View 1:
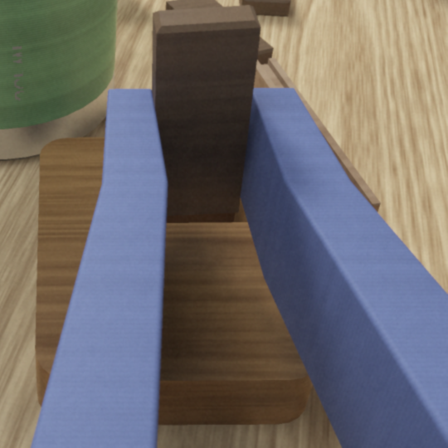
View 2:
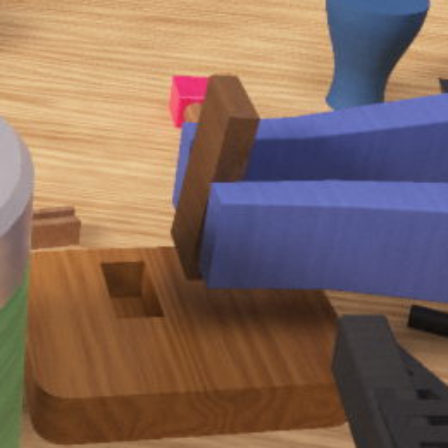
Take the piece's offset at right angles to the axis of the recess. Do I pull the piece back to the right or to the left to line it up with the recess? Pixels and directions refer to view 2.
left
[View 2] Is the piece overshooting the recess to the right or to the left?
right
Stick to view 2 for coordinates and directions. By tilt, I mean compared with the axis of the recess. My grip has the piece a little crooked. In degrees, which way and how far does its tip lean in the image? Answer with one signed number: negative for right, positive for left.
5.1°
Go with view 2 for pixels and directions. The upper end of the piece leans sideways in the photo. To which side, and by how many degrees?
Right, 5.1°
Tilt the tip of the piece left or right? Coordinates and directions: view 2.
Right
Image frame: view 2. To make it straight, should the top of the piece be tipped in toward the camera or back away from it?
It should be tipped 2.0 degrees back away from the camera.
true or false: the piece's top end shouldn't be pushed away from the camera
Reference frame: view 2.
false
